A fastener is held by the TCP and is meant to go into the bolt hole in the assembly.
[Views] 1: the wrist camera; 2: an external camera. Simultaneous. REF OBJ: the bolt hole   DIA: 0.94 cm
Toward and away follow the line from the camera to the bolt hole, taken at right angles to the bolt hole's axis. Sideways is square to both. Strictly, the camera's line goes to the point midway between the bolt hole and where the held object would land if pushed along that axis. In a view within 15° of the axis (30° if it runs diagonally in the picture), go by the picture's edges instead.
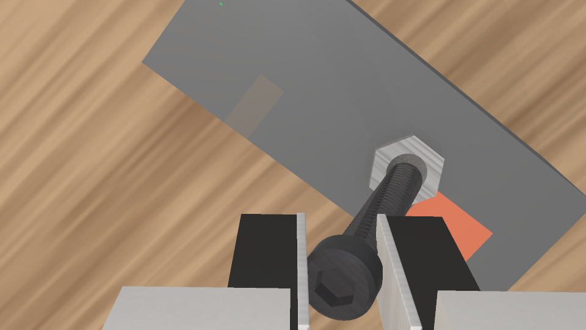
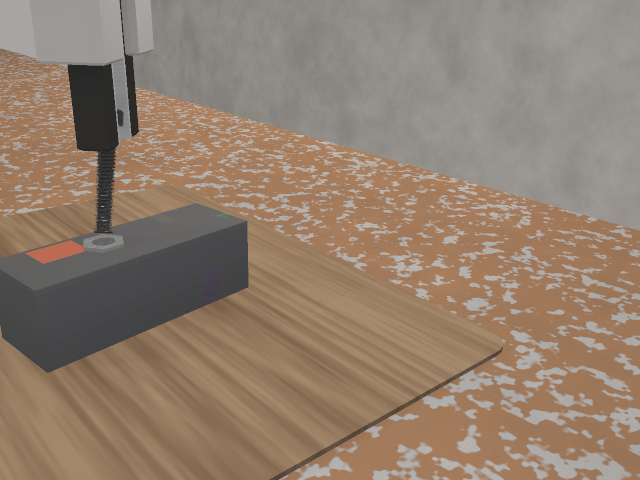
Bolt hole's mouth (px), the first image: [406, 173]
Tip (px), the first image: [405, 178]
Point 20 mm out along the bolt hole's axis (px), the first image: [422, 207]
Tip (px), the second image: [103, 233]
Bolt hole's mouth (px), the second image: [103, 241]
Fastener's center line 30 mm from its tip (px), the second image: [106, 161]
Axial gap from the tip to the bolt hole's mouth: 0.3 cm
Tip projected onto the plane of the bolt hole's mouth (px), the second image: [104, 240]
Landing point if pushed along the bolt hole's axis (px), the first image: [403, 173]
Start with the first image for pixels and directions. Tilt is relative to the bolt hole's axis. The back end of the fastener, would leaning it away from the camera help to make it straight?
Yes
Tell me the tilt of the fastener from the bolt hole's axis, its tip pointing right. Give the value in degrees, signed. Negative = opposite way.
19
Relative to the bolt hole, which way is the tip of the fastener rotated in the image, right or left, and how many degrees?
Right, 19 degrees
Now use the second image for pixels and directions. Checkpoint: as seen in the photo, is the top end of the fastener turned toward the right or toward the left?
right
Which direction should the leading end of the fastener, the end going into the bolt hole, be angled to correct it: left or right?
right
